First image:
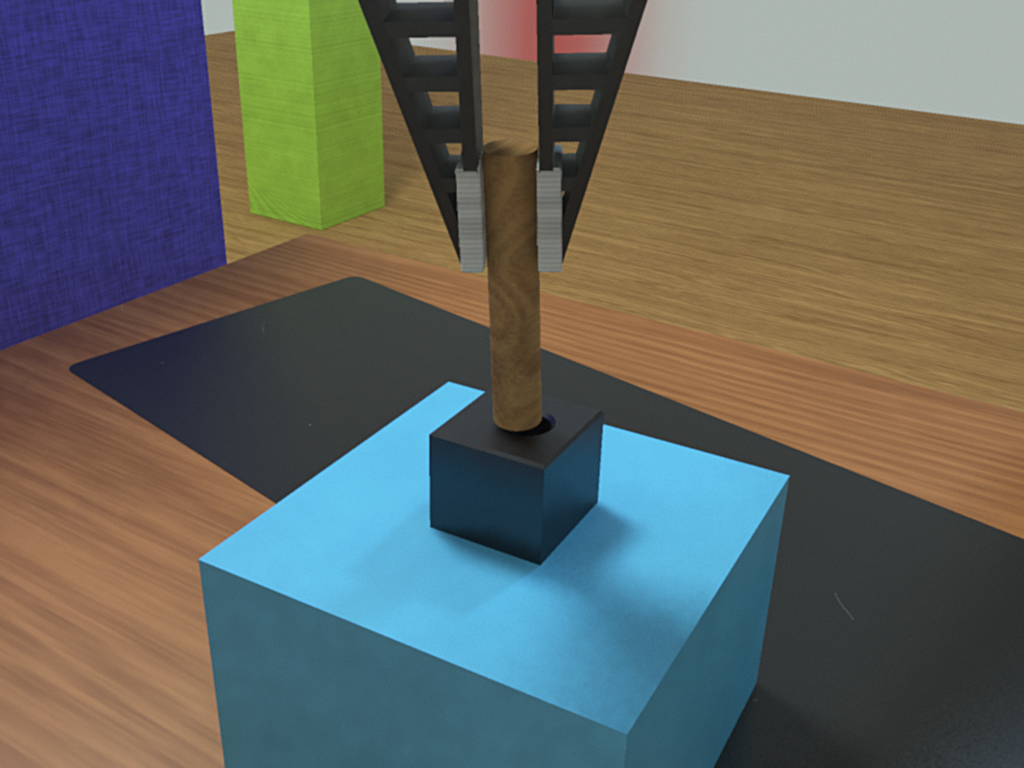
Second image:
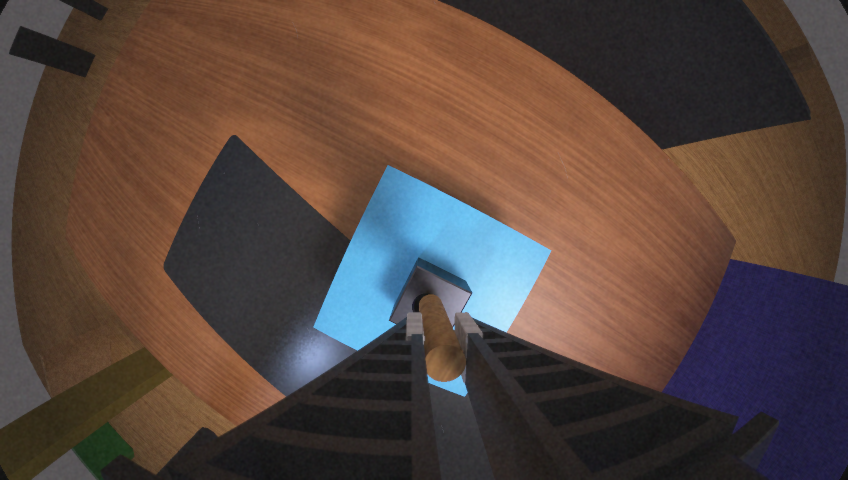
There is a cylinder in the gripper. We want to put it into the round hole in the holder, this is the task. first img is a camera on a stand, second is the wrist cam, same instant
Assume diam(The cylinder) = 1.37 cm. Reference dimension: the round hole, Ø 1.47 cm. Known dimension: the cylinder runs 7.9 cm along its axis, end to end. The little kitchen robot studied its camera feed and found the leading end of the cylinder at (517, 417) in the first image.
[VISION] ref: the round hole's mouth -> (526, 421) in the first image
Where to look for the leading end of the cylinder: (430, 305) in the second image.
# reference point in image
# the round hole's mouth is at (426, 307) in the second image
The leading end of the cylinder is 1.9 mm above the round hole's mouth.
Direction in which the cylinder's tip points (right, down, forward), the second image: [-0.04, -0.03, 1.00]
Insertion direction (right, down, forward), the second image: [0.01, -0.10, 1.00]
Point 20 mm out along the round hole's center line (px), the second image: (426, 319)
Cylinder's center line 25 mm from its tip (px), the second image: (433, 318)
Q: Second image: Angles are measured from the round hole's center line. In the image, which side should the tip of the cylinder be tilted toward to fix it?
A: Right
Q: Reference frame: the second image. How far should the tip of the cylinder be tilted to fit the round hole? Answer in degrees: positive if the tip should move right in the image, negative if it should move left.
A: +3°
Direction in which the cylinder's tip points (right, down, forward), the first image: [0.03, 0.87, 0.50]
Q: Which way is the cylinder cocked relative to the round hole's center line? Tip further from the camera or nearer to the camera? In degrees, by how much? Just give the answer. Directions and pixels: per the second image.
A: Further, 4°
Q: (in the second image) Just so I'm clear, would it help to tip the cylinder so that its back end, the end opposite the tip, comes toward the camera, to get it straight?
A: No
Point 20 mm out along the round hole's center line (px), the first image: (528, 358)
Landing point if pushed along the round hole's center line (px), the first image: (517, 423)
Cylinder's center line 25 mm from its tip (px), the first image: (515, 339)
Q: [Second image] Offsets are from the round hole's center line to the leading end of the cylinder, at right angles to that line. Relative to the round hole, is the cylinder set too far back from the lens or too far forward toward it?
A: Too far forward toward the lens, 1.4 mm.
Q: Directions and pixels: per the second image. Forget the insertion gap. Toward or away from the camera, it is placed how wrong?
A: Too much toward the camera
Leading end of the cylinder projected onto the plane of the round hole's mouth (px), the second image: (430, 304)
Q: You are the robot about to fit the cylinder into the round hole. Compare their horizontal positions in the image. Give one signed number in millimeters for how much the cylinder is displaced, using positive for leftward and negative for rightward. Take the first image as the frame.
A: +2.5 mm
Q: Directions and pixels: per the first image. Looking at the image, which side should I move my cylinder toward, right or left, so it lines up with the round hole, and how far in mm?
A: Right, 2.5 mm
